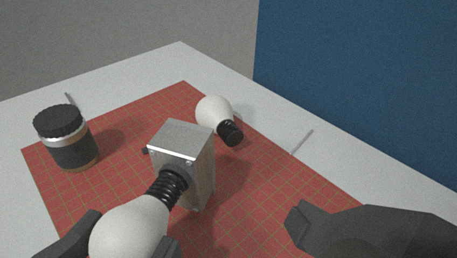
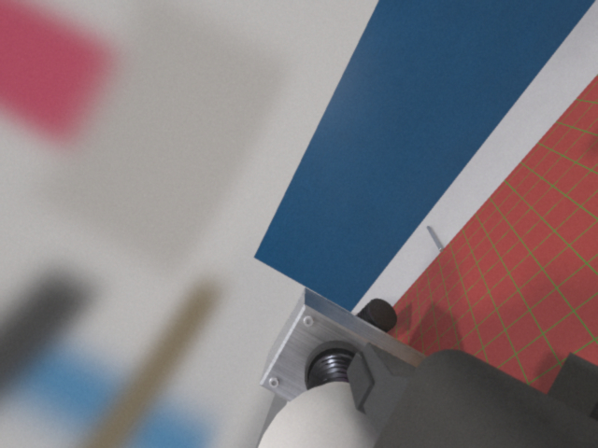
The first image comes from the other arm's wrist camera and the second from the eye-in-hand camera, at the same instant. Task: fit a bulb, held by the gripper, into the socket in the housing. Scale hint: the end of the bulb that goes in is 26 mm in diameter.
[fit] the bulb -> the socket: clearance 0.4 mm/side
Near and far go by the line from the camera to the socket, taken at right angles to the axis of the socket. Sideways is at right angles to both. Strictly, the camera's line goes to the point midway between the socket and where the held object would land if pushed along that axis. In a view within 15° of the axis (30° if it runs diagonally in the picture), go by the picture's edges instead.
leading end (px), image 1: (172,182)
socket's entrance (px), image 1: (173,180)
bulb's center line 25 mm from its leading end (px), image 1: (155,205)
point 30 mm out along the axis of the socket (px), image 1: (154,209)
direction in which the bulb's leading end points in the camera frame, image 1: [0.39, -0.60, 0.70]
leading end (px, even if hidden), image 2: (337,379)
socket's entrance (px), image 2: (337,377)
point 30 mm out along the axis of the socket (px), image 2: (344,418)
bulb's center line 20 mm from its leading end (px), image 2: (339,406)
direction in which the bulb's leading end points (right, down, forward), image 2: [0.09, -0.03, 1.00]
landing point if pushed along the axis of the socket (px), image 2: (337,377)
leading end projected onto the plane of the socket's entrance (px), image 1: (173,180)
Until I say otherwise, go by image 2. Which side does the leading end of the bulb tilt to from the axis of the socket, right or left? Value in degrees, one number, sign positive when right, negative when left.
4
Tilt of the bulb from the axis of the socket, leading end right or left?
right
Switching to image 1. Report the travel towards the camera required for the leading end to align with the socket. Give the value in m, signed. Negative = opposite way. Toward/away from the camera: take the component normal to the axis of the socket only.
0.000
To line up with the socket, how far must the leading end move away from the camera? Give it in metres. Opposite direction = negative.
0.000
